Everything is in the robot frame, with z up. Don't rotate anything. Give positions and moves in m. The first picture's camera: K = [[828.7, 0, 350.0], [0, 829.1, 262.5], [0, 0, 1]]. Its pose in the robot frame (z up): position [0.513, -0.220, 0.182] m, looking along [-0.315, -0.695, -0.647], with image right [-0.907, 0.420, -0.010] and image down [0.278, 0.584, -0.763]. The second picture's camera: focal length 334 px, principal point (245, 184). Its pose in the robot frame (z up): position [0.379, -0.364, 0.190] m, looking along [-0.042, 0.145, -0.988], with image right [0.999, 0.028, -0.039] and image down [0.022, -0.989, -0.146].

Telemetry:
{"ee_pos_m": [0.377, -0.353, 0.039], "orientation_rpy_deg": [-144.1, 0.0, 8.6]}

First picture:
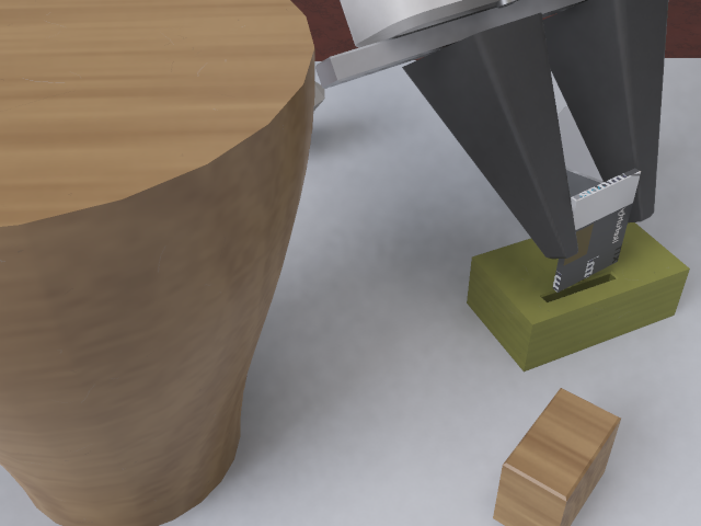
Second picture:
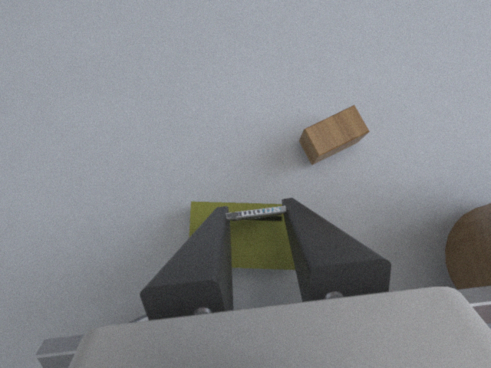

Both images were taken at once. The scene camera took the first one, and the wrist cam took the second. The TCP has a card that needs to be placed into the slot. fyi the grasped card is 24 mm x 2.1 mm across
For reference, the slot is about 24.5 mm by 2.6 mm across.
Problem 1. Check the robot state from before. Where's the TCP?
[0.377, -0.353, 0.039]
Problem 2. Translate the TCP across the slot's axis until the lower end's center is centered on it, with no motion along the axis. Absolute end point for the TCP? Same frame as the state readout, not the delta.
[0.378, -0.354, 0.039]
